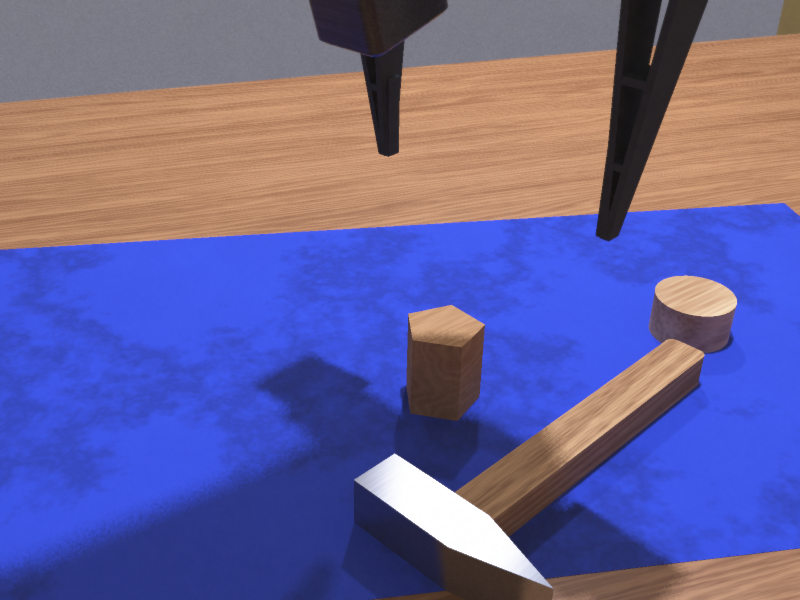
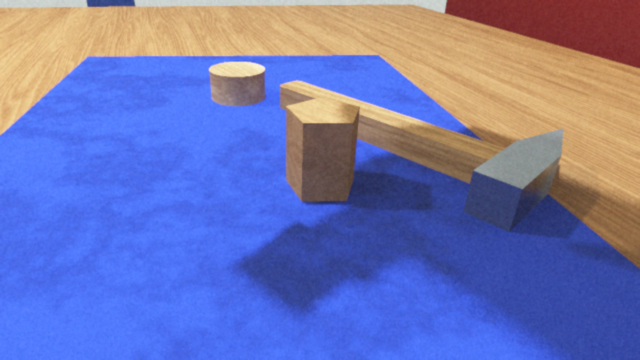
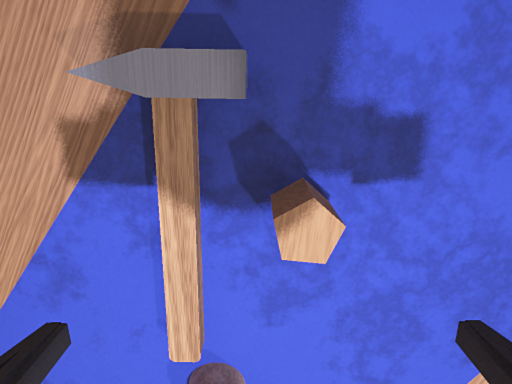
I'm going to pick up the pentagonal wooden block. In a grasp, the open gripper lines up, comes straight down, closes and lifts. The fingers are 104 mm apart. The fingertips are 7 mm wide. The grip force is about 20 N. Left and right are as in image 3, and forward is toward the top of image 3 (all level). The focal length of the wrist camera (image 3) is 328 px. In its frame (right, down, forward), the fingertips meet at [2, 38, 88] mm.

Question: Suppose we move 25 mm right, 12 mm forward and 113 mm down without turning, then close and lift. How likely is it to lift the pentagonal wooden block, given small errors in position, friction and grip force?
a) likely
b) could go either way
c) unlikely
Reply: c

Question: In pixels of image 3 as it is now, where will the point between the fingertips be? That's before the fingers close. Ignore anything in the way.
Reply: [303, 183]

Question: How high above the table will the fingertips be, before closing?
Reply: 5 mm
